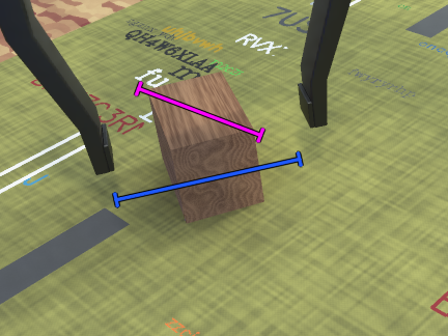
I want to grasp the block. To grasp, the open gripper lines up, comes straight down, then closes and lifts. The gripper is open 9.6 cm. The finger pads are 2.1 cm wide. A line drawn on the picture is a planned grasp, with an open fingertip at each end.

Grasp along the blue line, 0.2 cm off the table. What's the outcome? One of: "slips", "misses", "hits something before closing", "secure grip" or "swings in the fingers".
secure grip
